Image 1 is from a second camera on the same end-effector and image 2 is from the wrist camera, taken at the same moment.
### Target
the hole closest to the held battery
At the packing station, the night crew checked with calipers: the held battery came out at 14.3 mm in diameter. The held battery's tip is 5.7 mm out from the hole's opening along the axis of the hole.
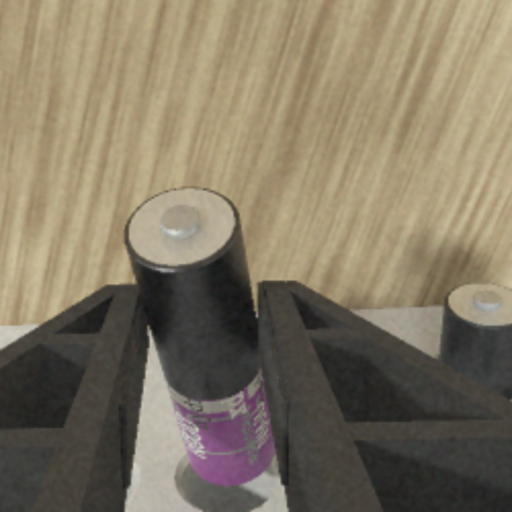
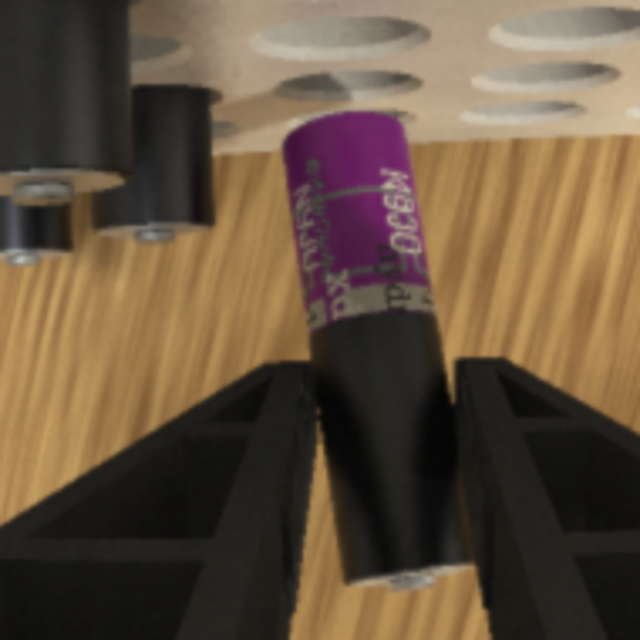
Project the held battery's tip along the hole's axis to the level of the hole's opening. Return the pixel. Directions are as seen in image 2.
[340, 87]

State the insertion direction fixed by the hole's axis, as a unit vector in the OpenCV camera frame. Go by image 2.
[-0.05, -1.00, -0.01]

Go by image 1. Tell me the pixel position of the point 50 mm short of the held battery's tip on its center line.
[181, 225]

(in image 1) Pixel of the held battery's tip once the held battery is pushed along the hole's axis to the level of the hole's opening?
[233, 473]

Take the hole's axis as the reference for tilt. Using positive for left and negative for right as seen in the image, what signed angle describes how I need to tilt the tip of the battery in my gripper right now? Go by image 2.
-5.5°

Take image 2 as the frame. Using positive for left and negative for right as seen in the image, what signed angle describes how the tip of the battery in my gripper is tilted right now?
5.5°

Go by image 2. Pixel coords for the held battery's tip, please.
[343, 136]

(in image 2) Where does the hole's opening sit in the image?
[347, 87]

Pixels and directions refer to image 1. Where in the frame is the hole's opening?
[228, 474]

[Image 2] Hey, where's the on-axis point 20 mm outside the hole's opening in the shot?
[355, 260]

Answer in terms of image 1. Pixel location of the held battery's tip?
[232, 446]

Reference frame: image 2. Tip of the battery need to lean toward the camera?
Yes

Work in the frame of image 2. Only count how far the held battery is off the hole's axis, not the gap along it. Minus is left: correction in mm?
1 mm

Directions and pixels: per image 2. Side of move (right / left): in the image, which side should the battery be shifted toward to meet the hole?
Right

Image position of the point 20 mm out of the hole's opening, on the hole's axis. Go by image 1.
[224, 377]

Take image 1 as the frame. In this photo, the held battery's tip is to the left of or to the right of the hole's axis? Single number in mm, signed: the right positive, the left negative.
1
